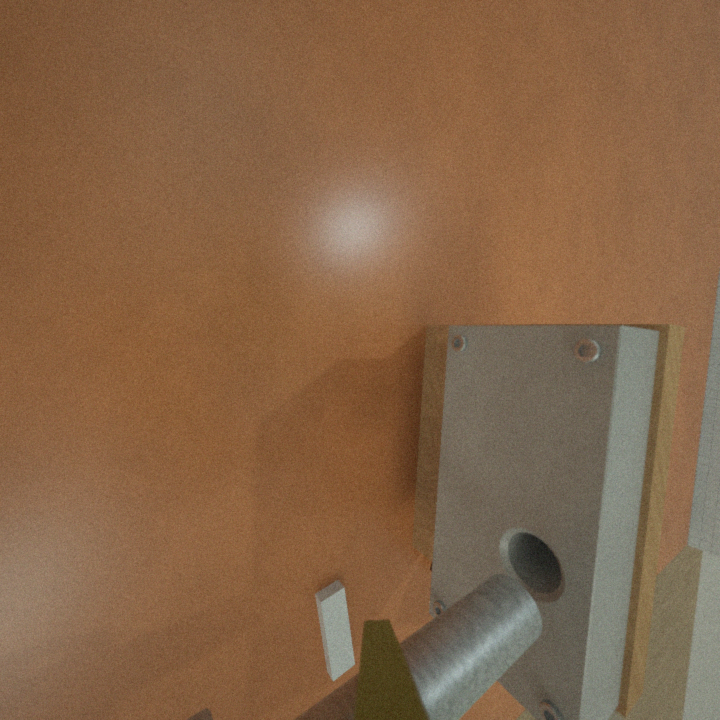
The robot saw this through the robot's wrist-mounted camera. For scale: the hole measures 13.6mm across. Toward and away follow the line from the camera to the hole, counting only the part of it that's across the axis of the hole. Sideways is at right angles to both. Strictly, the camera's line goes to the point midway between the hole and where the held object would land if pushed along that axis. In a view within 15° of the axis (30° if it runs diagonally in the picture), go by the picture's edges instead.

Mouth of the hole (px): (529, 563)
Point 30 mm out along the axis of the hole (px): (445, 613)
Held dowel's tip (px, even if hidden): (514, 604)
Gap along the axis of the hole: 9.0 mm
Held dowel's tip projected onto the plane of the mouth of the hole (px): (536, 590)

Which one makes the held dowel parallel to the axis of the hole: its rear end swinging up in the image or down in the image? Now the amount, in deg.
Up, 4°

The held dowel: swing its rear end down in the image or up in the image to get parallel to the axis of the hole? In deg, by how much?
Up, 4°
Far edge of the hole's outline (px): (512, 575)
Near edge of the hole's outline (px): (547, 551)
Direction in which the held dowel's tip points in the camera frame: [0.82, -0.06, 0.57]
